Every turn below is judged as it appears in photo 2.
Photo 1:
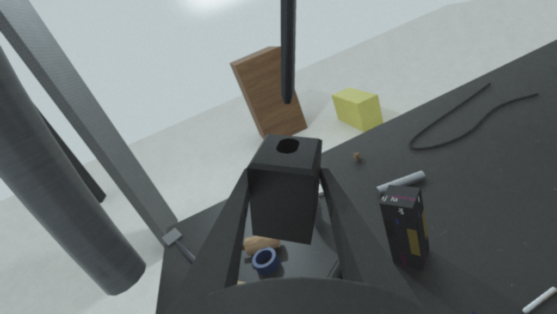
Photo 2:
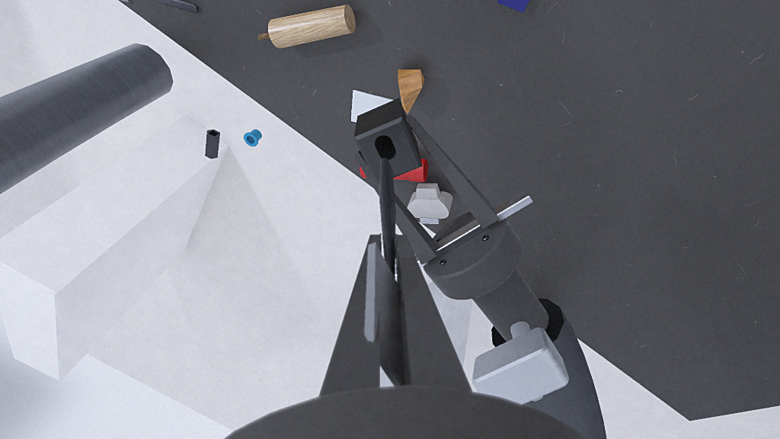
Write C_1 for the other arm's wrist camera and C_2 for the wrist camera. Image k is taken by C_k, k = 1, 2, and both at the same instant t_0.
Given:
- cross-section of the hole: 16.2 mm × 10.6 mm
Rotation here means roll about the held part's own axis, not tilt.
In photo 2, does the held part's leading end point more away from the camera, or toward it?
away
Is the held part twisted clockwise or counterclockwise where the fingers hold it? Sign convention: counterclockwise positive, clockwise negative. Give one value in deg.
+25
